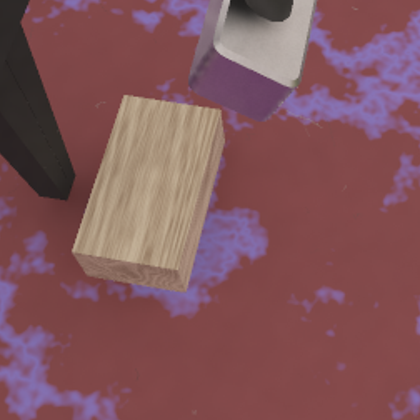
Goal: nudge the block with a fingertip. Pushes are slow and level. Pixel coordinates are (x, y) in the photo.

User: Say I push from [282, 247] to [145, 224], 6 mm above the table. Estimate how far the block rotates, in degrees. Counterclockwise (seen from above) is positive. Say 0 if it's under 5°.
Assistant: -18
